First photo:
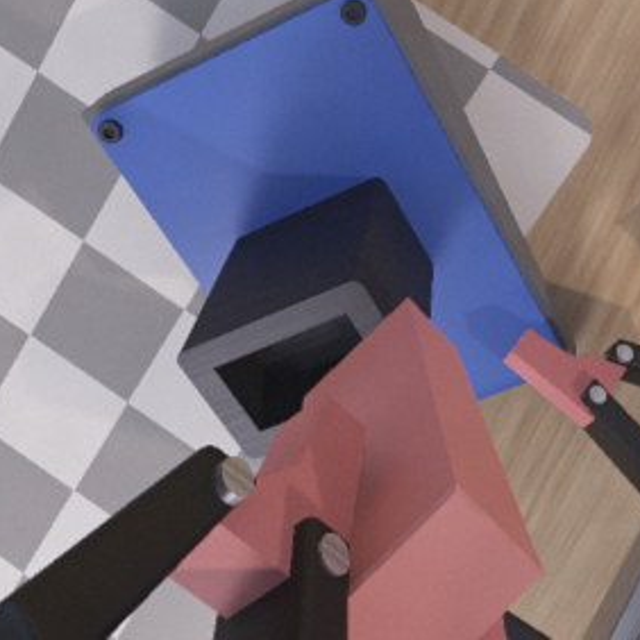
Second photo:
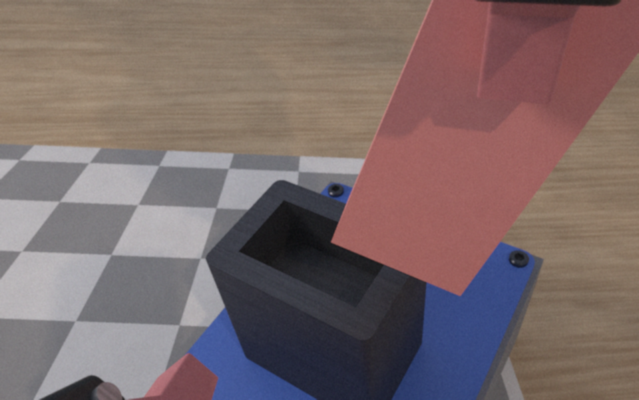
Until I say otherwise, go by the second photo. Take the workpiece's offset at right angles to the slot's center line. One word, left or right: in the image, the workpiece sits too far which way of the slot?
right
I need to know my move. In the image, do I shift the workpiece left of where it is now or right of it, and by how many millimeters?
Left of it, 20.3 mm
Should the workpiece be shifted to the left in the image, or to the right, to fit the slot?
It should be shifted to the left.
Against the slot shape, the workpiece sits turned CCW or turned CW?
CCW
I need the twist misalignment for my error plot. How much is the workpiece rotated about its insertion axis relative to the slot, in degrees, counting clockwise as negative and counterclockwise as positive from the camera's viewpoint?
16°
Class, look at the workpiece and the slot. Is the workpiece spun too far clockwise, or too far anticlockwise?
anticlockwise
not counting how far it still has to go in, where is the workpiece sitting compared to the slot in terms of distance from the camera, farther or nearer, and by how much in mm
nearer, 11.6 mm
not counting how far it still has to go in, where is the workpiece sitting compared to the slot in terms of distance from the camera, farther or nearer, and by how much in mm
nearer, 11.6 mm
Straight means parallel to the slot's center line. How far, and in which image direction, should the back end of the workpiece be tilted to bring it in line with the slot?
21° to the left
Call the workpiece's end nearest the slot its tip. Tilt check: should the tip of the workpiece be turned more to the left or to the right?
right
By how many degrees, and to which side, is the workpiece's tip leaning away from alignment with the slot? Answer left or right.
21 degrees, left
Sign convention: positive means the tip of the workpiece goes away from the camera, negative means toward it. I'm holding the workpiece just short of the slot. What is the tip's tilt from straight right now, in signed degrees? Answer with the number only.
-3
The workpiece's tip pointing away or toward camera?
toward
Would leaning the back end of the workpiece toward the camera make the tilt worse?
No
